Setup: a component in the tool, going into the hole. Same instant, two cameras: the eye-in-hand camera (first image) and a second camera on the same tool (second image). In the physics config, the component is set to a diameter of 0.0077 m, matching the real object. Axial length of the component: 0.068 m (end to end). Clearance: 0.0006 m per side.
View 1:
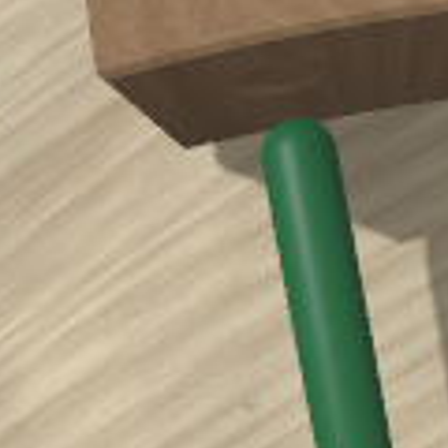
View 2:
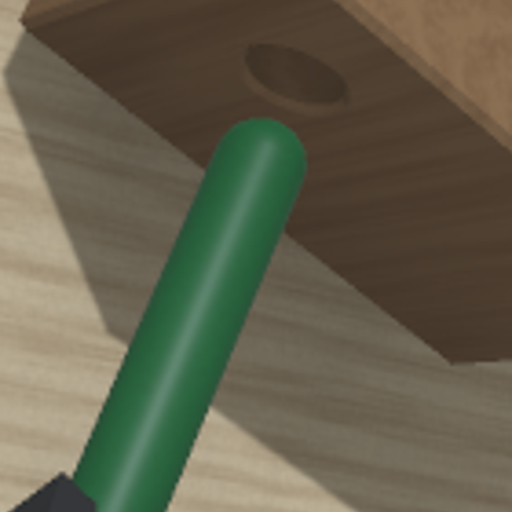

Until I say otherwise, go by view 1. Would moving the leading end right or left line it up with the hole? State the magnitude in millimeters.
Left, 0.3 mm
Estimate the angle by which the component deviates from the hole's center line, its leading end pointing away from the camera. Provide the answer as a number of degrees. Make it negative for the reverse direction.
0.0
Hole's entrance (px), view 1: (282, 79)
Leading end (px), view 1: (292, 120)
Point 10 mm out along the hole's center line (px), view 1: (298, 171)
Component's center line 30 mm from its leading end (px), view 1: (346, 410)
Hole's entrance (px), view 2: (292, 80)
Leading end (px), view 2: (275, 127)
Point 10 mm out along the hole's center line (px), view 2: (249, 178)
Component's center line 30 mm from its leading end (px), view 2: (140, 443)
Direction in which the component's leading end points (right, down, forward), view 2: [0.41, -0.83, 0.38]
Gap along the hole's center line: 4.6 mm
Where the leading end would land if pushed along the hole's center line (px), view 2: (294, 82)
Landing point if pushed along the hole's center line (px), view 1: (285, 78)
